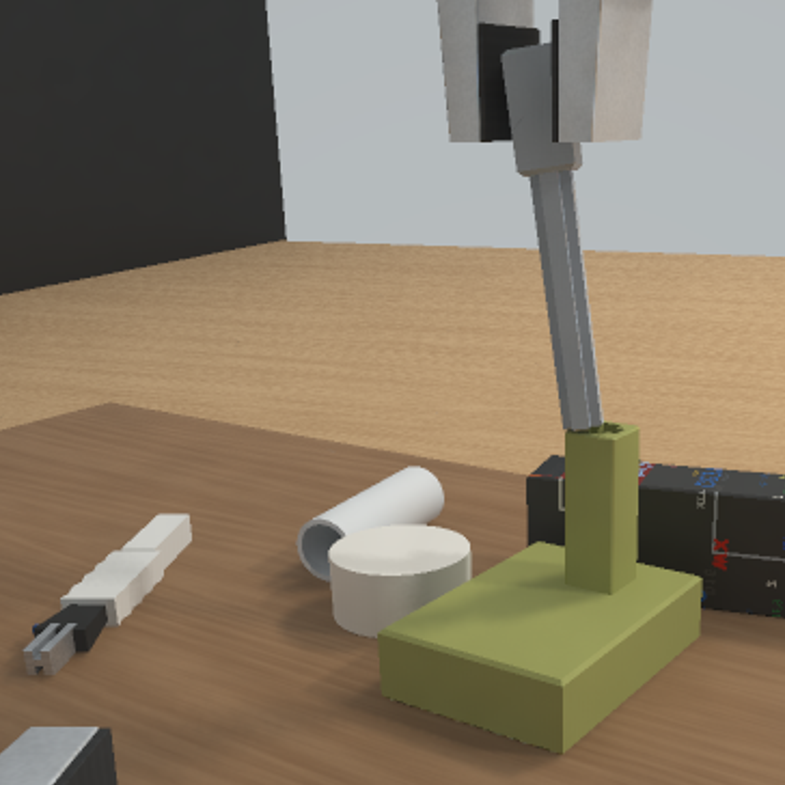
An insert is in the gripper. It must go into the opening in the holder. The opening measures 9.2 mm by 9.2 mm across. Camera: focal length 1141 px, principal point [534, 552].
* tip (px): [583, 427]
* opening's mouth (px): [602, 428]
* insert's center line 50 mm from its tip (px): [553, 191]
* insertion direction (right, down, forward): [0.01, 0.93, 0.36]
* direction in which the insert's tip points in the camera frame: [0.14, 0.95, 0.28]
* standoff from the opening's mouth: 1.1 mm
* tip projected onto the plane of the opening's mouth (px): [583, 432]
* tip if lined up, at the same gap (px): [602, 423]
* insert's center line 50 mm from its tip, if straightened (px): [585, 189]
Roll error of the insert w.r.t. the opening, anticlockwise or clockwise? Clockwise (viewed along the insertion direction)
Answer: anticlockwise
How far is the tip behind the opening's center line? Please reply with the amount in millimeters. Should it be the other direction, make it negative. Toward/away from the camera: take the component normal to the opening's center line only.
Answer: -3.0
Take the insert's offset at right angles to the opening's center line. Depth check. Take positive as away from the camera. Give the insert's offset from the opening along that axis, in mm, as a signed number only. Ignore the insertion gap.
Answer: -3.0
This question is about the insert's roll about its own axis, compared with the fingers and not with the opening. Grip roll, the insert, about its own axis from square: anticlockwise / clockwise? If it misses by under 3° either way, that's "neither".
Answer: anticlockwise
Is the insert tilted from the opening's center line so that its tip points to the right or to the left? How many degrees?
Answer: right, 7.6°
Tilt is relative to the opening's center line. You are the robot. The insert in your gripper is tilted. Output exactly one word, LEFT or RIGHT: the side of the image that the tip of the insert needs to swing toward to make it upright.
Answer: LEFT
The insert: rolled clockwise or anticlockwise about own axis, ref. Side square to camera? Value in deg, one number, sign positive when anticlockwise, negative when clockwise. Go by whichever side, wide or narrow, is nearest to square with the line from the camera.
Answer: -9.0
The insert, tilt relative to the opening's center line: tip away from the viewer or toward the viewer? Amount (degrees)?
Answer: toward, 4.6°
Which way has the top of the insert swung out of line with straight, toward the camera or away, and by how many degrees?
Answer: Away from the camera, 4.6°
